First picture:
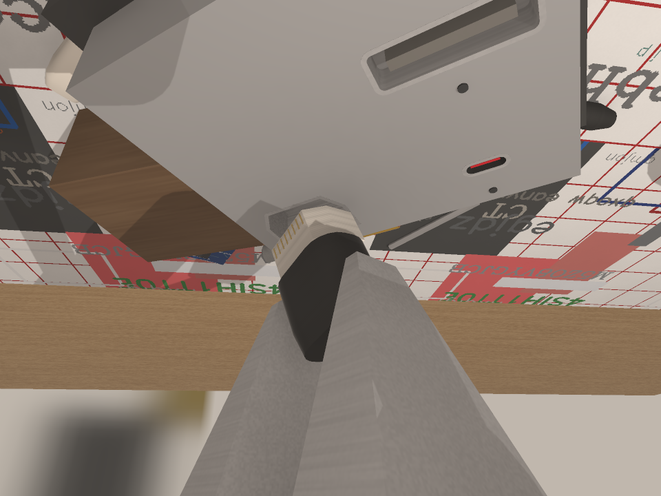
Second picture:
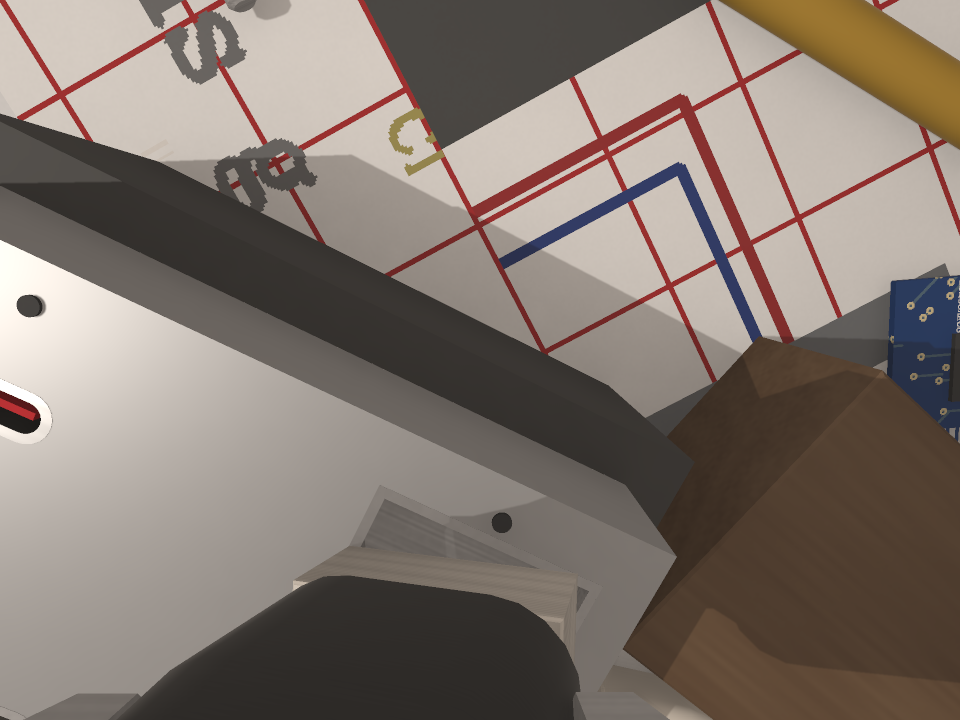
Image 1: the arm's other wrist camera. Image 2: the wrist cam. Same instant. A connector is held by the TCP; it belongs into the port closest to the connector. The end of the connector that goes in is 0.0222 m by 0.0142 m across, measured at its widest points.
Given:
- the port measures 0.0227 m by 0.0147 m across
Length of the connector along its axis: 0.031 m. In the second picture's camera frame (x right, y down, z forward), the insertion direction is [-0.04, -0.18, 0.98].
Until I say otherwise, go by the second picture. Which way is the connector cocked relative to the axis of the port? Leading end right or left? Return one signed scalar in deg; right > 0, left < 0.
17
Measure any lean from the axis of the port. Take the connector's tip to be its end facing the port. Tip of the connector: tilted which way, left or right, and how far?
17° to the right
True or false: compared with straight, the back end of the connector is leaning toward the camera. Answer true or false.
true
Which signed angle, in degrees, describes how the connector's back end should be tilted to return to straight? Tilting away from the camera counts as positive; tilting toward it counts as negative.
+10°
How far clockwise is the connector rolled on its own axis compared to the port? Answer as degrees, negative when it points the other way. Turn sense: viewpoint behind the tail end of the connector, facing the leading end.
-26
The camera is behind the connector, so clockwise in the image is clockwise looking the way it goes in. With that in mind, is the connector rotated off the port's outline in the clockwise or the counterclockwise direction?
It's rotated off in the counterclockwise direction.
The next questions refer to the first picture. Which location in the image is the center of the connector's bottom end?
(307, 234)
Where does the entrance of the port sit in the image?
(307, 221)
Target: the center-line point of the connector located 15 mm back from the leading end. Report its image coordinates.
(325, 278)
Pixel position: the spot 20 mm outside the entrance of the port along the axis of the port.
(306, 287)
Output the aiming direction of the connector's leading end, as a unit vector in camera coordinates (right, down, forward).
[-0.33, -0.75, 0.58]
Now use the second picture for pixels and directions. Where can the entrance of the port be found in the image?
(456, 606)
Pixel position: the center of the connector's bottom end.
(456, 633)
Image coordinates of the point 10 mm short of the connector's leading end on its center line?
(418, 687)
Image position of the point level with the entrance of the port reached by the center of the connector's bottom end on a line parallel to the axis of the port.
(456, 606)
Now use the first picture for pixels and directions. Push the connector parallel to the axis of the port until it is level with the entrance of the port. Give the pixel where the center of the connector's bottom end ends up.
(307, 221)
